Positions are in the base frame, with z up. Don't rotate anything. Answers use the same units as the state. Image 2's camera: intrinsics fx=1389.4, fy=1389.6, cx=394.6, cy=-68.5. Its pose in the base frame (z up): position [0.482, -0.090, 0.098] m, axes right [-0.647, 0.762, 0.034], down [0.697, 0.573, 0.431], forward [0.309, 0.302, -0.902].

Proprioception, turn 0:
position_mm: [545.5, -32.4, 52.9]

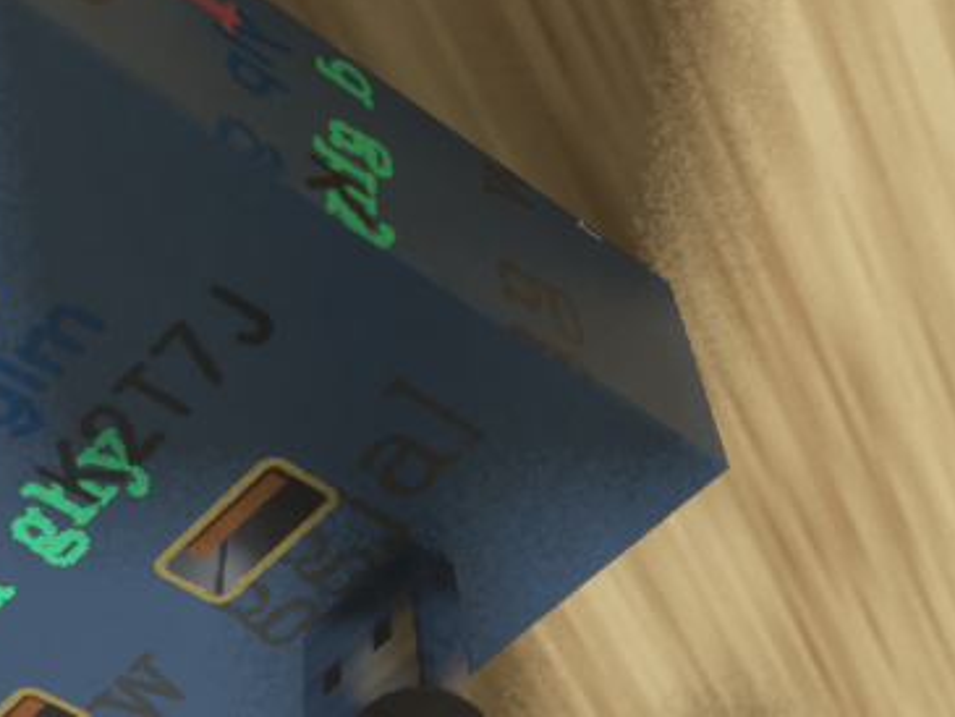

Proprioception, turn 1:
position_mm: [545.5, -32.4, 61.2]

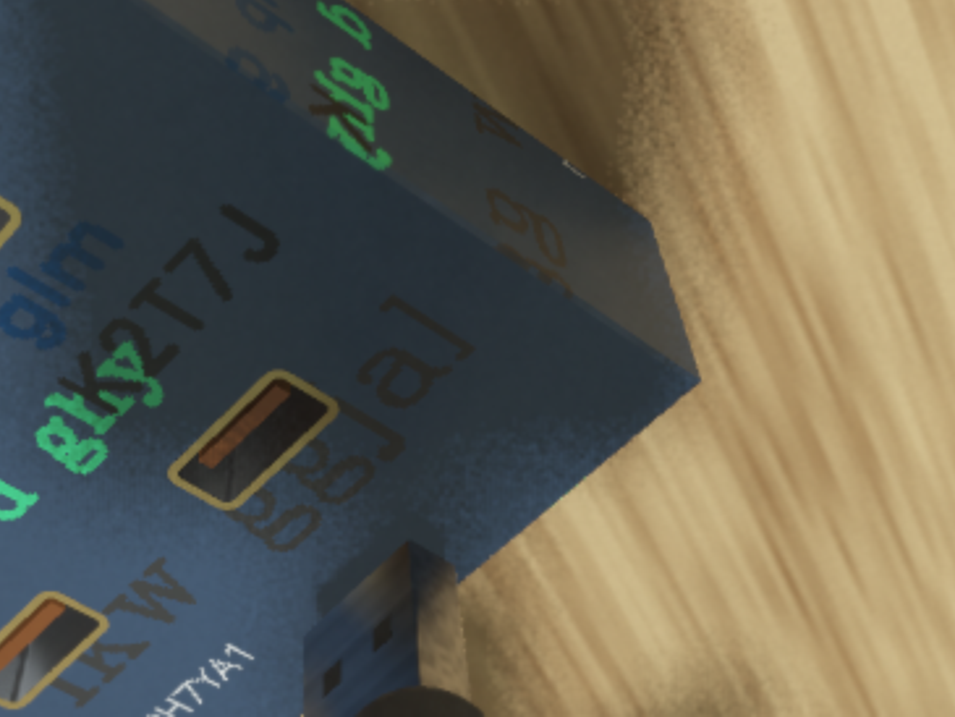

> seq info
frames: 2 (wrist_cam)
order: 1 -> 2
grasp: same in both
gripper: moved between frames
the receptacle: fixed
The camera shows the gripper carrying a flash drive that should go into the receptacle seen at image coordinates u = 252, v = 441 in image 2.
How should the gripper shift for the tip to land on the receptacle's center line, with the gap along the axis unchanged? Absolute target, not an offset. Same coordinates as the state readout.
[546.4, -43.8, 61.2]
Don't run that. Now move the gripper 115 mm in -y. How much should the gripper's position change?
[0.0, -115.0, 0.0]
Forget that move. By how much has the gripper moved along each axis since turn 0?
[0.0, 0.0, 8.3]
